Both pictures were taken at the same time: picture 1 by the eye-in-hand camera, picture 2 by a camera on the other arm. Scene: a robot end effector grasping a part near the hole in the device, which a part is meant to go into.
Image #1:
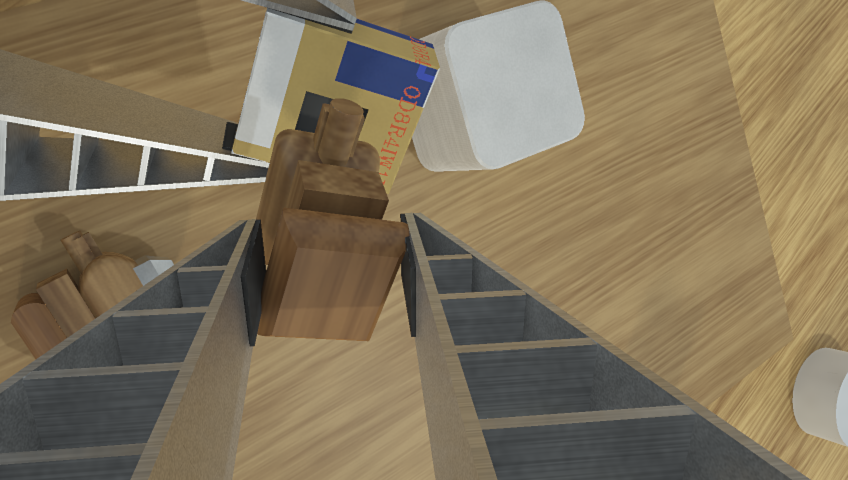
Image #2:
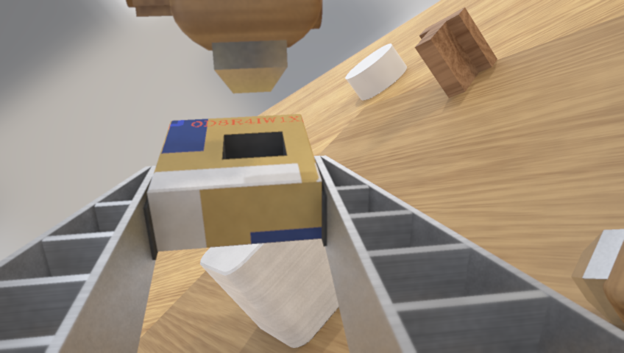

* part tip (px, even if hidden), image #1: (302, 155)
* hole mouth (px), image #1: (328, 128)
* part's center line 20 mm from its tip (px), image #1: (314, 207)
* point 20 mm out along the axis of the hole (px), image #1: (328, 169)
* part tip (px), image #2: (251, 89)
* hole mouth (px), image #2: (254, 144)
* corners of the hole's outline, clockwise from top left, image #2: (223, 134), (282, 131), (287, 155), (221, 159)
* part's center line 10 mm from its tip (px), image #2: (248, 45)
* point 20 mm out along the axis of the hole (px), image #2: (249, 67)
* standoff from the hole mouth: 16.5 mm
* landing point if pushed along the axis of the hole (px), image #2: (255, 154)
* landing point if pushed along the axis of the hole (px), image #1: (305, 122)
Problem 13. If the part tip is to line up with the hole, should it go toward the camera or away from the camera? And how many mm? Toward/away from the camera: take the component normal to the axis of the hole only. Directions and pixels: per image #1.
away, 1.2 mm
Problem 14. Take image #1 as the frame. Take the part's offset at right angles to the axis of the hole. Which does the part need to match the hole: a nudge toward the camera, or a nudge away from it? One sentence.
It needs a nudge away from the camera.
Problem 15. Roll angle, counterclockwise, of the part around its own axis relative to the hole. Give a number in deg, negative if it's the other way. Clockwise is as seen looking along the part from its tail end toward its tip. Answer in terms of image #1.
2
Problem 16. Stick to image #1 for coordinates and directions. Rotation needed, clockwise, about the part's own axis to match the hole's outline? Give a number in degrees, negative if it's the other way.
2
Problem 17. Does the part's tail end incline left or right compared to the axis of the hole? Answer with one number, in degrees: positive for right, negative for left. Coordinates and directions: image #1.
9
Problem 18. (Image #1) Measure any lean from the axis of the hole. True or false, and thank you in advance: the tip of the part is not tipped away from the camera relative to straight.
True
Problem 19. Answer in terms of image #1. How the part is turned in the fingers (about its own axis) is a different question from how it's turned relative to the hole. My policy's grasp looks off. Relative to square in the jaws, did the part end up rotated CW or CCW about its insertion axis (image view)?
CW
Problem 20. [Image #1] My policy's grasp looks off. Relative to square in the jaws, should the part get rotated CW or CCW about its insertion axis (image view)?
CCW
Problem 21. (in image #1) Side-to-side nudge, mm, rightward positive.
5.9 mm
